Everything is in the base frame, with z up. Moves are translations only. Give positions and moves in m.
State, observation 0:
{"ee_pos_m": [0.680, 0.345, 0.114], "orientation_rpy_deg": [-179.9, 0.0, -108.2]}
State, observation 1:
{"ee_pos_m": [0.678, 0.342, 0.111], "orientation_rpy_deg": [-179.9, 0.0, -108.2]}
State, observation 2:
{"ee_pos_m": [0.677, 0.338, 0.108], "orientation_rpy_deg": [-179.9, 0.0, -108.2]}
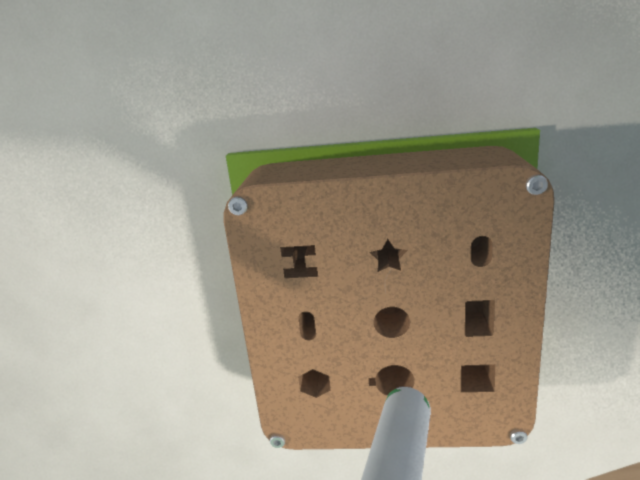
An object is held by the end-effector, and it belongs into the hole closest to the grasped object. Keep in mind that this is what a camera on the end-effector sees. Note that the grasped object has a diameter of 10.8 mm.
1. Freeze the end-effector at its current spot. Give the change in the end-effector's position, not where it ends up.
[0.000, 0.000, 0.000]

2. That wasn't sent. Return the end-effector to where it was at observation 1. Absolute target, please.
[0.678, 0.342, 0.111]

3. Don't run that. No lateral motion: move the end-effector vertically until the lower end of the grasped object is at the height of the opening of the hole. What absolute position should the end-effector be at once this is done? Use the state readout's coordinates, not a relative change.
[0.677, 0.338, 0.069]
